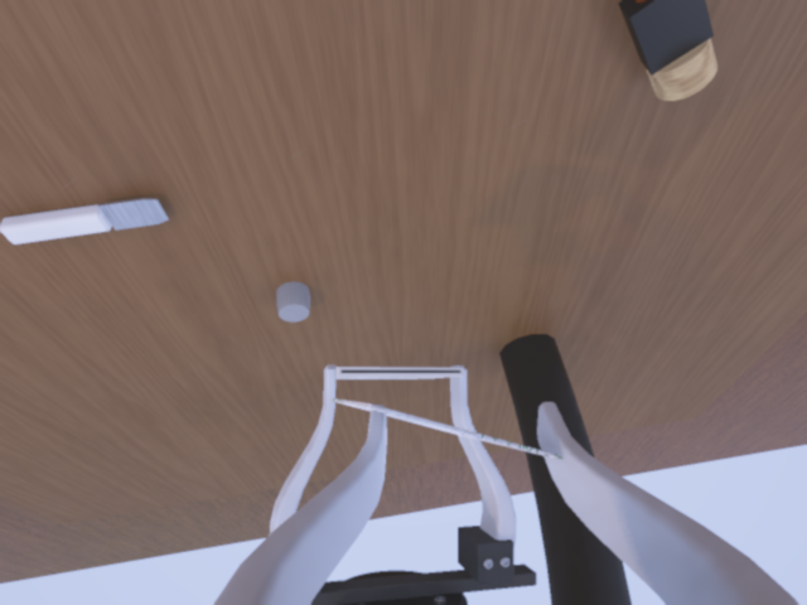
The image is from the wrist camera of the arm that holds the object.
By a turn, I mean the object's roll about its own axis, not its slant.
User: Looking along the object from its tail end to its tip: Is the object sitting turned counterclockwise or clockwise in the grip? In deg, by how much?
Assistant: 16 deg clockwise

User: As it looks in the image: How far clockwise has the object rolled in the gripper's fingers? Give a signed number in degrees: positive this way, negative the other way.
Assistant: 16
